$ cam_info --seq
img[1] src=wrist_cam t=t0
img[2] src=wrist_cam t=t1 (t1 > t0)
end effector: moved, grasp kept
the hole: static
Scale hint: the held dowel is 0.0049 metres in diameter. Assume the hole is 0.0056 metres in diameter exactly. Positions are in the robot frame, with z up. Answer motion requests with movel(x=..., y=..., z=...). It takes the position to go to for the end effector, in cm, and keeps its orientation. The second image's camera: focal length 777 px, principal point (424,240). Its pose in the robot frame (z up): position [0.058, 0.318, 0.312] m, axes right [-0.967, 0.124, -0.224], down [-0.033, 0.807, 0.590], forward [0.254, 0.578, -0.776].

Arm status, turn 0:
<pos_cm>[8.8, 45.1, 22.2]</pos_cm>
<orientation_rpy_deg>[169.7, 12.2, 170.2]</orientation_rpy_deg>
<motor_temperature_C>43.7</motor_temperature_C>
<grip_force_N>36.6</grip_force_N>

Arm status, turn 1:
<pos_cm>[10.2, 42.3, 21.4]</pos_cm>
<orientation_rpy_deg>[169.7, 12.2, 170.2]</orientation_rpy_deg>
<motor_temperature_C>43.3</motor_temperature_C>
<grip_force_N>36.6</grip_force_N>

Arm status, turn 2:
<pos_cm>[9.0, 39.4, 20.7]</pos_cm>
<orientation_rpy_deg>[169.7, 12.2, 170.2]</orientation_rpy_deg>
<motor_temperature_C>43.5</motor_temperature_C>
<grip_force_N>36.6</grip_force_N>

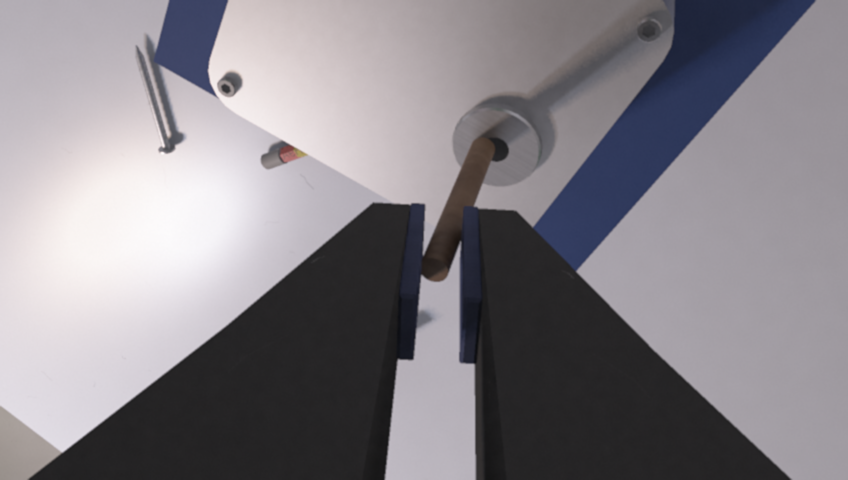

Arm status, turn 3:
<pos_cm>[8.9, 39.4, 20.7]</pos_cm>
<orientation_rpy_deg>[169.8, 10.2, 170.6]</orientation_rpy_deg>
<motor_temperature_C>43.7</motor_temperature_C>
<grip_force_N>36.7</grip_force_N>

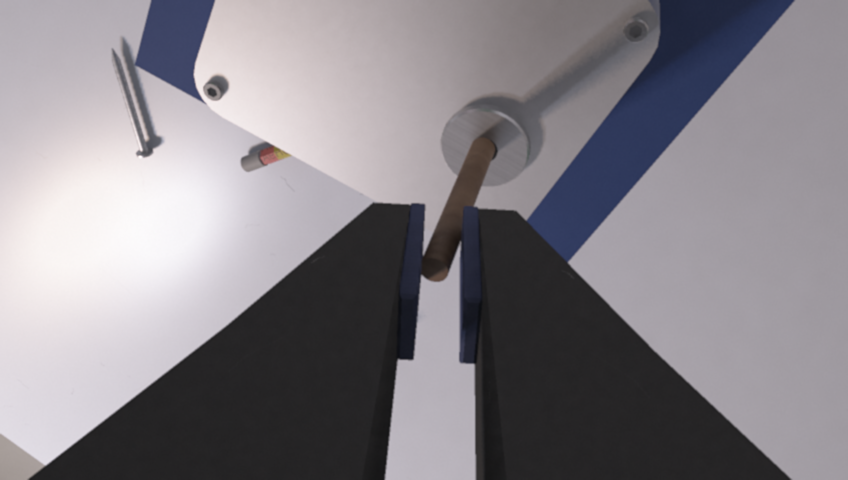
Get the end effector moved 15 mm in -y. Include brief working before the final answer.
Now at [8.9, 39.4, 20.7]
Move by [0.0, -1.5, 0.0]
x: 8.9 + 0.0 = 8.9
y: 39.4 - 1.5 = 37.9
z: 20.7 + 0.0 = 20.7
Answer: movel(x=8.9, y=37.9, z=20.7)

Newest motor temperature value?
43.7 C
